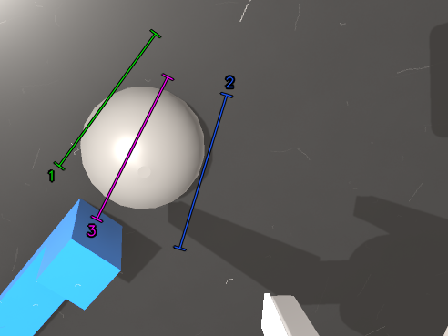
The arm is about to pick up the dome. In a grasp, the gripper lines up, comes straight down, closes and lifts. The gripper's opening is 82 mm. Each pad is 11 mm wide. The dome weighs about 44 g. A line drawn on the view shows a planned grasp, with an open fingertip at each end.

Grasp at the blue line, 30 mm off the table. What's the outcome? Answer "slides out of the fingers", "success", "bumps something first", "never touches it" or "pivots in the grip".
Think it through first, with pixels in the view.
Open fingertips: (179, 248) and (226, 94)
Way in: clear.
Between the pads: nothing. They close 6 mm short of it.
Answer: never touches it
